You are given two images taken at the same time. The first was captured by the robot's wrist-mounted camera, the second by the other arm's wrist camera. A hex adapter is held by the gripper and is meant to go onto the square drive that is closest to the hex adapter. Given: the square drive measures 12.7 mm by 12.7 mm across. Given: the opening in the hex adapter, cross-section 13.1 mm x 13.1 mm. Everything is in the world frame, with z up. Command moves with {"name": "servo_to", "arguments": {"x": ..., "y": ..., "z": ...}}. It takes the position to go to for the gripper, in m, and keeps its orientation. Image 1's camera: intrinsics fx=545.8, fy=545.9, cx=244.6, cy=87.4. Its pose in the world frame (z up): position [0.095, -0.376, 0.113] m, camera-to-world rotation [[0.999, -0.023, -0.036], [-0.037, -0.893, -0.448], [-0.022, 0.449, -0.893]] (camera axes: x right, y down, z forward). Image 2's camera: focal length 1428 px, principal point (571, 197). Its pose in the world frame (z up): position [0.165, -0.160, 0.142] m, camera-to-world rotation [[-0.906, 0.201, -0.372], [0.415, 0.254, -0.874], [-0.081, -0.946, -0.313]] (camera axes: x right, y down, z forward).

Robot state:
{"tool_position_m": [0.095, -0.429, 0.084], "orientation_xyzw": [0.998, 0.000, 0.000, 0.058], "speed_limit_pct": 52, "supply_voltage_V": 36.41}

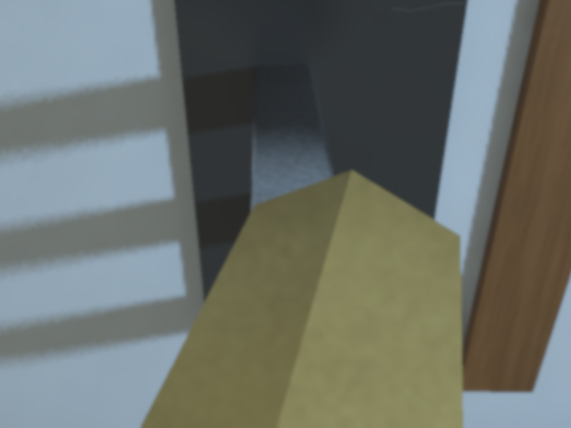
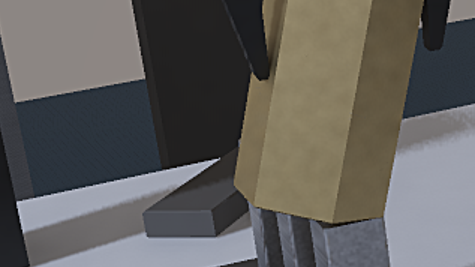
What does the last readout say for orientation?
[0.998, 0.000, 0.000, 0.058]
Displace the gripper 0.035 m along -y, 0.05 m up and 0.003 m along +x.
{"name": "servo_to", "arguments": {"x": 0.098, "y": -0.464, "z": 0.134}}
